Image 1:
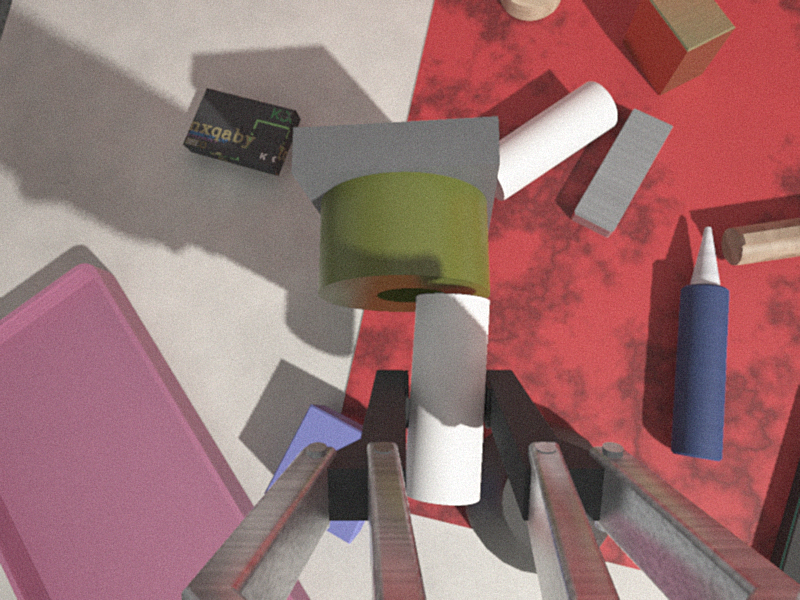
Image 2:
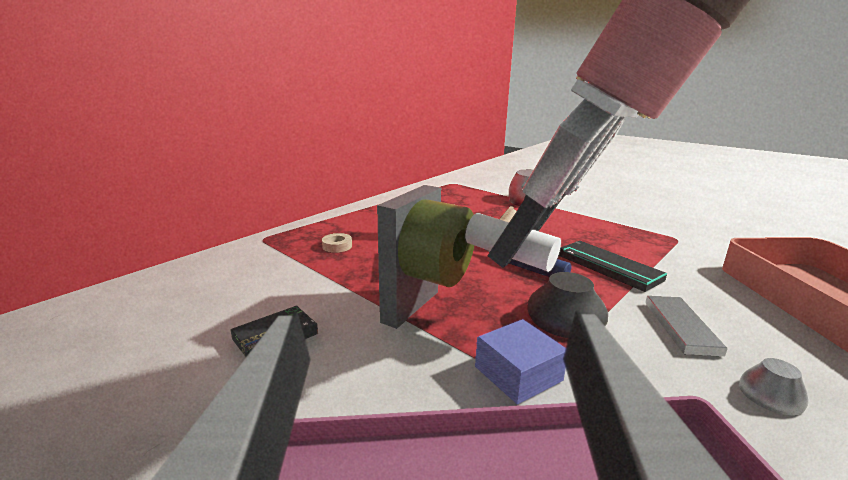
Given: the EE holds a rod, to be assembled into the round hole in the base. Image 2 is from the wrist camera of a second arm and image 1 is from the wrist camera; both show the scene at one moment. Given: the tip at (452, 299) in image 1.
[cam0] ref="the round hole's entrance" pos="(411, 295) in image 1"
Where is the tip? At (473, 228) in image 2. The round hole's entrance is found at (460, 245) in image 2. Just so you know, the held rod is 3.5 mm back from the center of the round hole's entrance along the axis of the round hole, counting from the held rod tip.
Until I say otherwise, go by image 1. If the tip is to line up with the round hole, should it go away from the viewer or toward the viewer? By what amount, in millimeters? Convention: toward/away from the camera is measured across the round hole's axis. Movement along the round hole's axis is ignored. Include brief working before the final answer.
Image 1: tip at (452, 299), round hole at (411, 295)
Image 2: tip at (473, 228), round hole at (460, 245)
Let g be the gap along the axis, d the offset away from image 1's camera, and s the offset to the right in image 1
s ≈ 13.5 mm
In image 1 it looks 1.2 mm out along the axis: 0.98 g + 0.21 d - 0.01 s = 1.2
In image 2 it looks -14.3 mm across the axis (down is positive): 0.92 d - 0.39 s = -14.3
Solving: g = 3.5 mm, d = -9.8 mm
Answer: Away, 9.8 mm

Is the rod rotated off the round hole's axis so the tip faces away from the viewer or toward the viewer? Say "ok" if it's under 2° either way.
Toward

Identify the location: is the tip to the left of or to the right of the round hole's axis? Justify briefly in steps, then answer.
Tip at (452, 299), round hole at (411, 295)
Gap along the axis ≈ 3.5 mm
Pushed straight in, it lands at (452, 288)
Its miss has a component of 41.1 px to the right
Scale that way ≈ 3.06 px/mm
Offset = 41.1 / 3.06 = 13.4 mm
Answer: Right

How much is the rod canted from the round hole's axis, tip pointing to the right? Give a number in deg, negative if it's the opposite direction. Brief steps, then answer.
Tip at (452, 299)
50 mm back along its center line: (443, 461)
If it were straight, that would be at (456, 463)
The difference has a component of 12.7 px to the left
At about 3.33 px/mm, that's 12.7 / 3.33 = 3.8 mm
Its rear end leans asin(3.8 / 50) = 4° that way, so its tip points to the right
Answer: 4
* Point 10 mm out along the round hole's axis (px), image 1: (411, 325)
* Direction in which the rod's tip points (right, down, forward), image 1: [0.07, -0.99, 0.12]
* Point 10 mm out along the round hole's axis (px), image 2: (473, 248)
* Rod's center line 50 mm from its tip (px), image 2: (539, 250)
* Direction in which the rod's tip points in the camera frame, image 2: [-0.81, -0.30, 0.50]
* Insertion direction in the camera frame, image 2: [-0.86, -0.20, 0.47]
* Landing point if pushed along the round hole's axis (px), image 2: (469, 227)
